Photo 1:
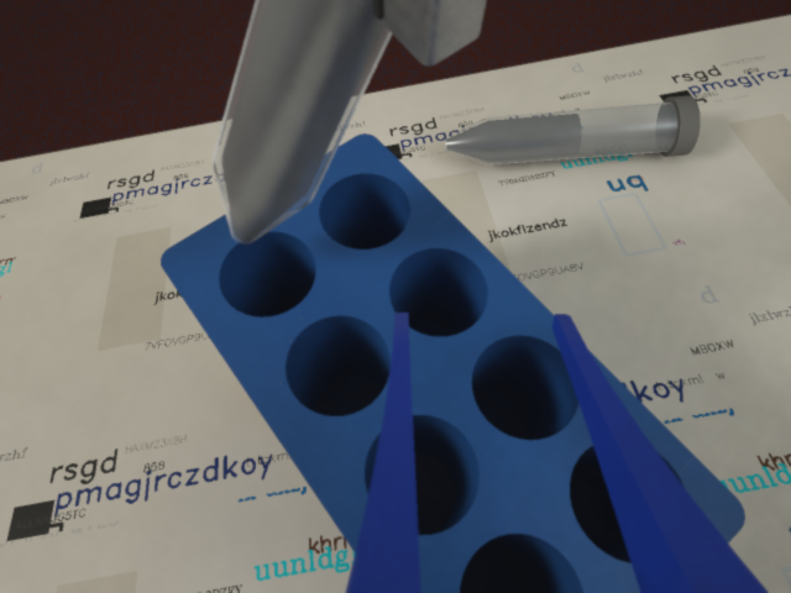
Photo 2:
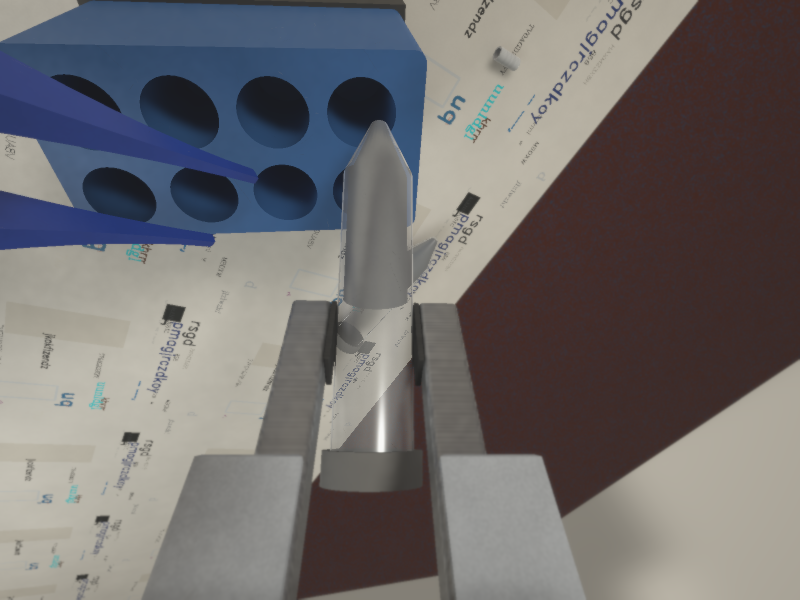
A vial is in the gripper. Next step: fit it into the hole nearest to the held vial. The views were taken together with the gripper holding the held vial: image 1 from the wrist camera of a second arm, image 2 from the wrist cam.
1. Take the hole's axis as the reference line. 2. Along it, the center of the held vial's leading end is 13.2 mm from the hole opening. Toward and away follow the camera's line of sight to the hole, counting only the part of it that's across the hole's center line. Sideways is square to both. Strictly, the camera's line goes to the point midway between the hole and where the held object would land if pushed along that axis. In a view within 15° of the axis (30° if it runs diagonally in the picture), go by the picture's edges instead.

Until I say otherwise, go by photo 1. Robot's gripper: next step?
Tilt the vial's tail end 30° left, pivoting on its tip. Move the vial 1.6 mm right and 5.3 mm toward the camera. Then guide it straight in.
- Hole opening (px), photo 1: (267, 272)
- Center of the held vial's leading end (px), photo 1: (243, 235)
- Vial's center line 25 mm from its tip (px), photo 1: (270, 162)
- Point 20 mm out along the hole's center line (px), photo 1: (249, 234)
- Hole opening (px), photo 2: (362, 114)
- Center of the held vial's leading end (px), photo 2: (379, 125)
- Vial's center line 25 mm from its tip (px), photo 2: (377, 185)
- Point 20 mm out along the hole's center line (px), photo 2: (365, 135)
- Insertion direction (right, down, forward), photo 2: [-0.12, -0.69, 0.72]
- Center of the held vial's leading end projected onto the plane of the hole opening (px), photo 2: (376, 112)
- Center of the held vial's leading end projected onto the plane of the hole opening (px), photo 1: (255, 260)
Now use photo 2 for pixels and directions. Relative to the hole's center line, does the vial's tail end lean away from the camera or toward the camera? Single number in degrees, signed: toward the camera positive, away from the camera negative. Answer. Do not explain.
-28
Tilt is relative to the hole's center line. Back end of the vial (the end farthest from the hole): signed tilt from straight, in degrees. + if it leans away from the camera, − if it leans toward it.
28°
